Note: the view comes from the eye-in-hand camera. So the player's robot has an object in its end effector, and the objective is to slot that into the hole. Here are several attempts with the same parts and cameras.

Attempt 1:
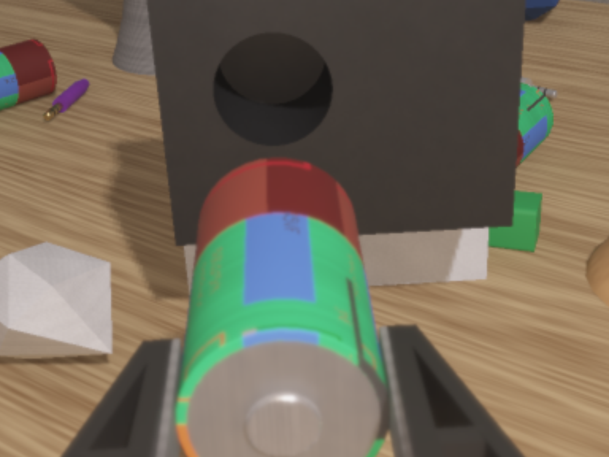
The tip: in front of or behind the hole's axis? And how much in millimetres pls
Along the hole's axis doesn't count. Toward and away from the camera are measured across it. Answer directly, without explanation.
0 mm
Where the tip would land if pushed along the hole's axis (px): (273, 90)

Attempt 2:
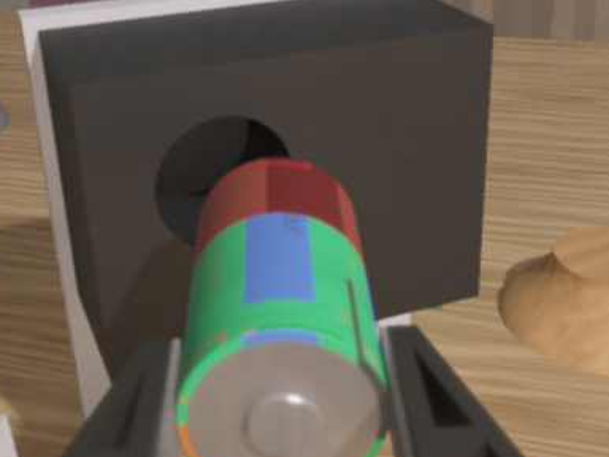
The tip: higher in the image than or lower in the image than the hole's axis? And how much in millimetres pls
2 mm higher
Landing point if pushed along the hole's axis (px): (231, 172)

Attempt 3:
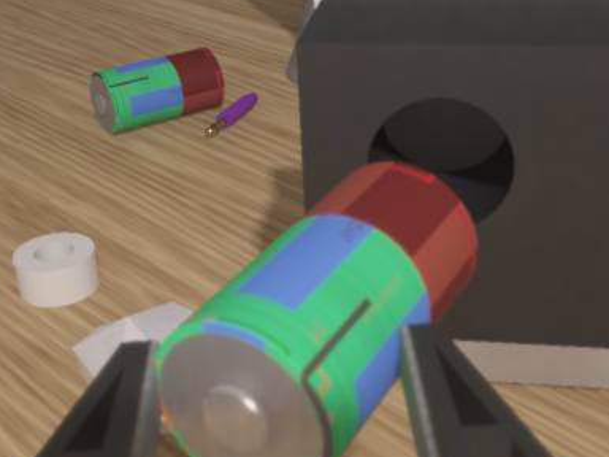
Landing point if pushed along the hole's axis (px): (413, 164)

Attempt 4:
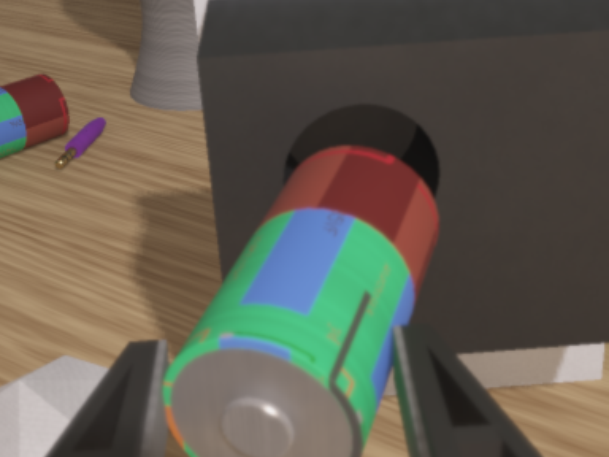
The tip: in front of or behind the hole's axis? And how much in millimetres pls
1 mm behind
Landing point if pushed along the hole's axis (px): (354, 186)
